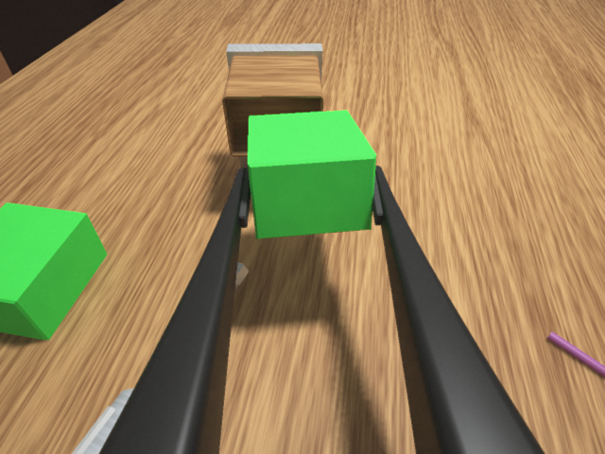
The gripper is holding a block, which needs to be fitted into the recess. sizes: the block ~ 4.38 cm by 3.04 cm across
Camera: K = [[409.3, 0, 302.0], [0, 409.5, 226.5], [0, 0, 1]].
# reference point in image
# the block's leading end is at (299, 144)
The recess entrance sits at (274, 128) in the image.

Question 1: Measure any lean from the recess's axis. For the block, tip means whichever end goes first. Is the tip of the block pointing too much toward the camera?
No
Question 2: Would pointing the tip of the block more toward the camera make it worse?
No
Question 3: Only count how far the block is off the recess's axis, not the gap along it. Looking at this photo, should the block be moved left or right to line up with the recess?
It should be moved left.
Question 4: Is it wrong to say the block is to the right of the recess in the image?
No
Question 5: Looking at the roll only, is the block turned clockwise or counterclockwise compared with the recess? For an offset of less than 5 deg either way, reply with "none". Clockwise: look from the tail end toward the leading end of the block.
none
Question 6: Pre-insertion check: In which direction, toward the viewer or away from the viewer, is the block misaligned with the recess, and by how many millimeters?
Toward the viewer, 1.1 mm
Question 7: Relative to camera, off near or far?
Near
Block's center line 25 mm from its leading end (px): (305, 166)
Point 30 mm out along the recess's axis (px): (272, 164)
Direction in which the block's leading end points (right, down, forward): [-0.10, -0.53, 0.84]
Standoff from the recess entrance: 15.9 mm
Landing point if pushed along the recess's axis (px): (298, 126)
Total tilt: 13.4 deg
